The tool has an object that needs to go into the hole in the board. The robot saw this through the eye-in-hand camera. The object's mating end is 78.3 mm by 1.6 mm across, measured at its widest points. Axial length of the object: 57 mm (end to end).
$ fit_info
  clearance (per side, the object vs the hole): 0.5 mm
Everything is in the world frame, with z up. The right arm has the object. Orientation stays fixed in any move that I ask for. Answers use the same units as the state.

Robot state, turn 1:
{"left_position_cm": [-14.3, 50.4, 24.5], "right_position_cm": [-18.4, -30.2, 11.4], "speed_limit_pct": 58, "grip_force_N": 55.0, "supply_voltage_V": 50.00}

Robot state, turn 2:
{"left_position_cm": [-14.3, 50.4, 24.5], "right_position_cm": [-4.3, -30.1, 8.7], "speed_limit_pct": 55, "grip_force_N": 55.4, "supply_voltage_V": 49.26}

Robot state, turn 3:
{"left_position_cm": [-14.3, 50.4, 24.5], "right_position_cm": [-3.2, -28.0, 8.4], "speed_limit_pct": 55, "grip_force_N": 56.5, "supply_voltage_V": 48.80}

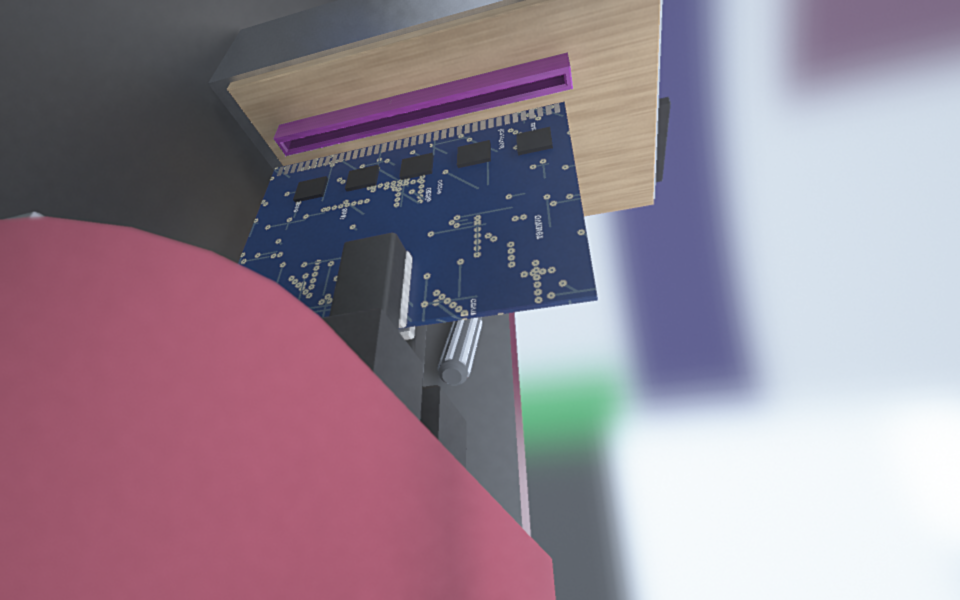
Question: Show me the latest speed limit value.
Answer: 55%

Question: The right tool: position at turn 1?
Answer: [-18.4, -30.2, 11.4]
